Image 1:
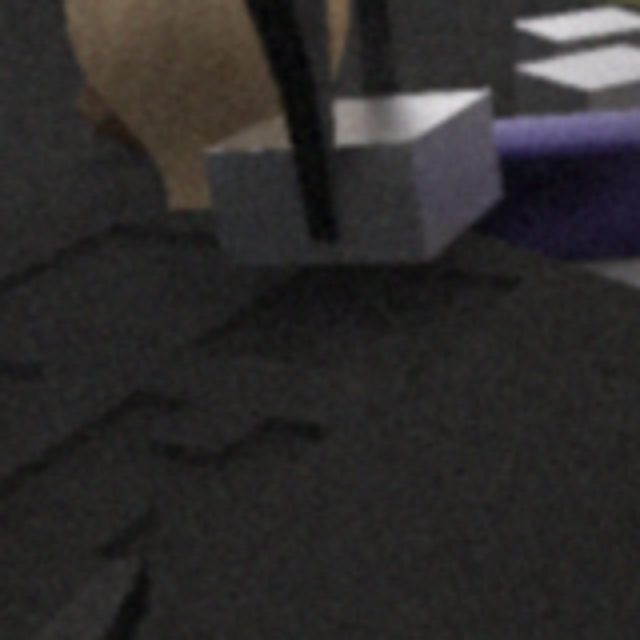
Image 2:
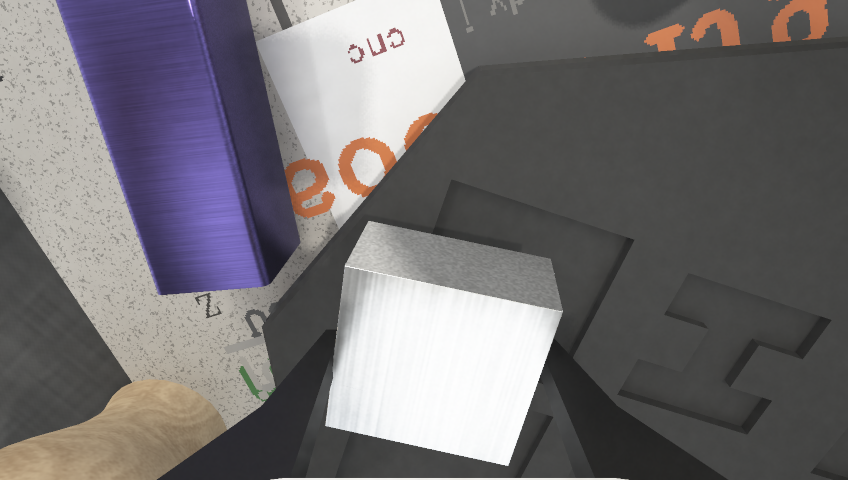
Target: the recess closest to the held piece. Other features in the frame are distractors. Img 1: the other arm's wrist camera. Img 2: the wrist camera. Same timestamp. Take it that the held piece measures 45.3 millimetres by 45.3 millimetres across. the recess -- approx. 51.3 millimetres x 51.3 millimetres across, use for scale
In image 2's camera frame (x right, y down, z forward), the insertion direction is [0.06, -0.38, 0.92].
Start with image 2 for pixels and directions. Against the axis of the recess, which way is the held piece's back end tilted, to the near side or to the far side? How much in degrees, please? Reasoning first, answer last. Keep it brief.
If it were straight, the held piece would be seen about 31° from end-on
It's seen about 34° from end-on
Its back end leans 34 - 31 = 3° to the far side, so its leading end points to the near side
Answer: far side, 3 degrees

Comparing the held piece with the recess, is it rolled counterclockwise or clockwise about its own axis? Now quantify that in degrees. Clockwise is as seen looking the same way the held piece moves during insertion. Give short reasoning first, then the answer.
Across its leading end, its midline runs from (357, 297) to (526, 333)
Matched to the recess, that would run from (360, 288) to (522, 342)
So it's rolled about 8° counterclockwise
Answer: counterclockwise, 8 degrees

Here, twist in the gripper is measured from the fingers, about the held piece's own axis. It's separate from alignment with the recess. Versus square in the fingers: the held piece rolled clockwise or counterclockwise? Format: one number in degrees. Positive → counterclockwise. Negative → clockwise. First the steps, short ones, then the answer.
Across its leading end, its midline runs from (357, 297) to (526, 333)
Square in the fingers, that would run from (357, 310) to (529, 320)
So it's rolled about 10° clockwise
Answer: -10

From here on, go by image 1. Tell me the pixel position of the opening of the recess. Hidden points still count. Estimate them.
(361, 310)

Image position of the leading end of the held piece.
(369, 228)

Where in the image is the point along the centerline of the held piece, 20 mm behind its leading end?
(354, 136)

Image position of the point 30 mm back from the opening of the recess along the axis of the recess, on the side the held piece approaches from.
(343, 168)

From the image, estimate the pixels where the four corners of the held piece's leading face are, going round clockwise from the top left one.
(224, 264), (322, 201), (501, 196), (427, 262)

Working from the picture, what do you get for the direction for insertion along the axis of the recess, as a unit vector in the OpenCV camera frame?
[0.09, 0.89, 0.44]

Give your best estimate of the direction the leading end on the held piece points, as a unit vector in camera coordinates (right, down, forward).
[0.13, 0.92, 0.38]

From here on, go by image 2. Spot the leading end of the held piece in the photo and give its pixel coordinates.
(441, 315)

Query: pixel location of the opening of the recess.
(508, 291)

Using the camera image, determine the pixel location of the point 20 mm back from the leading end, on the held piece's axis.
(434, 364)

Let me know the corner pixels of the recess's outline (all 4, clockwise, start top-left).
(451, 179), (634, 239), (556, 388), (394, 338)

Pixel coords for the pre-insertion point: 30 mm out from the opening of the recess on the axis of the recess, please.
(520, 354)

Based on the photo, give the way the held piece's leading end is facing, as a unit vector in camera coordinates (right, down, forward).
[0.11, -0.43, 0.90]

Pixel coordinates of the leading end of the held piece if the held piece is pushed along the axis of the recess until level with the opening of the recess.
(442, 295)

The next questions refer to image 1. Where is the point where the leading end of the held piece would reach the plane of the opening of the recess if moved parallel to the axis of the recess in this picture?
(374, 275)
